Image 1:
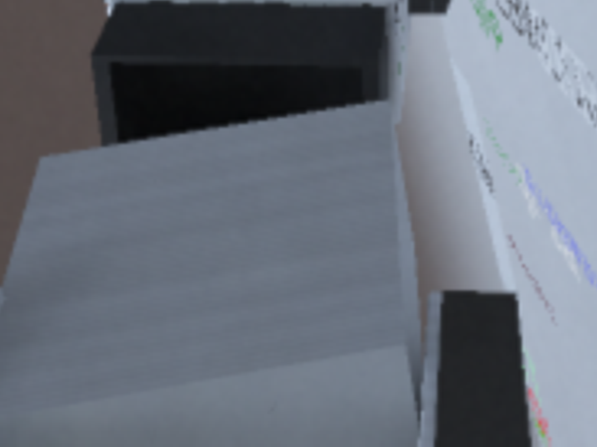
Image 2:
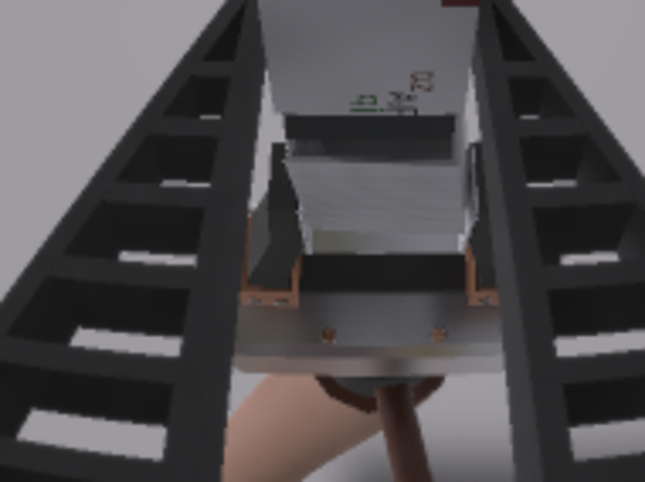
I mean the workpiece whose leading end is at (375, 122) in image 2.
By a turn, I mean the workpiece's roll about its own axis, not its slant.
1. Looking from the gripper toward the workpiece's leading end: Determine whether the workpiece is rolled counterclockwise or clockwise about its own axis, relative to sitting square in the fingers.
Counterclockwise

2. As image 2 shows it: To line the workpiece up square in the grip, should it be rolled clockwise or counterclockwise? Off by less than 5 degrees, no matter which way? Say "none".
Counterclockwise

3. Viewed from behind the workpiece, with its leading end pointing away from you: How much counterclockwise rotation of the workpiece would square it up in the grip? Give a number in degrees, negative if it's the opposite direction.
-7

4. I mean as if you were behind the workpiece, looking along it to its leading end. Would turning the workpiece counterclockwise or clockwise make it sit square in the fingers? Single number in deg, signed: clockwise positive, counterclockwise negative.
7
